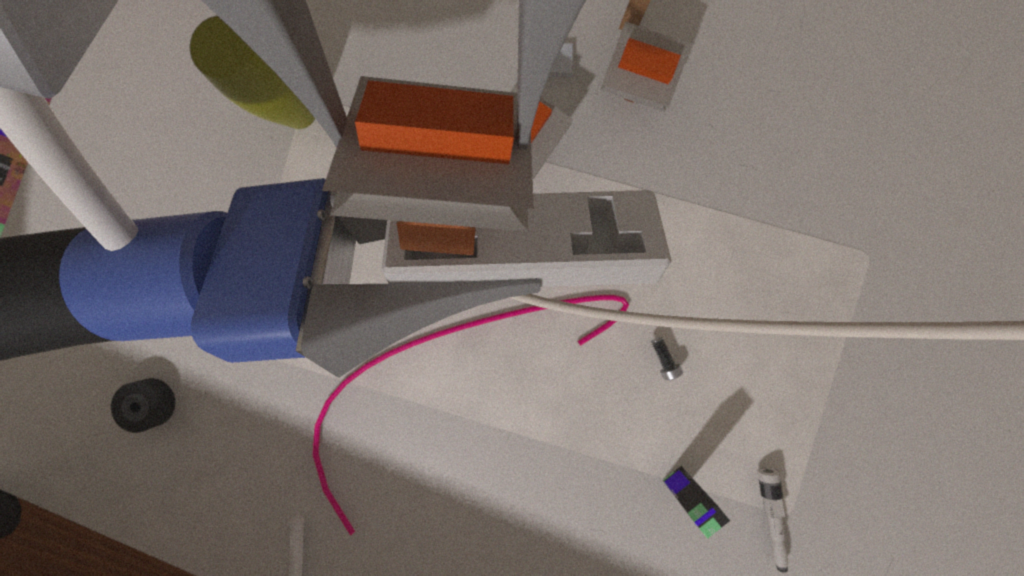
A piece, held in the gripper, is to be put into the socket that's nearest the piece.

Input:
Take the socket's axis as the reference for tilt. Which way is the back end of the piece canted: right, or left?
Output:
It's canted right.
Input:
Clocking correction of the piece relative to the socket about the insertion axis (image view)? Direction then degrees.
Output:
CCW 3 deg
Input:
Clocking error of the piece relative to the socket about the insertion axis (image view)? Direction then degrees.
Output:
CW 3 deg
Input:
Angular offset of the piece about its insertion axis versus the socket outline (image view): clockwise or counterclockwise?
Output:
clockwise
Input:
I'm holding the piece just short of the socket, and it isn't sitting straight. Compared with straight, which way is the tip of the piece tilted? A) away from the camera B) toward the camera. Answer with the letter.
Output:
B
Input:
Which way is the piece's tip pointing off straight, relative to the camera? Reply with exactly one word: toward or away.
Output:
toward
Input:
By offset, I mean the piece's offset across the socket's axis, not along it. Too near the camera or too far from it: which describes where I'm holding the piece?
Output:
Too near the camera.
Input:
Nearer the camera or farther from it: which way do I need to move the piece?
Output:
Farther from it.
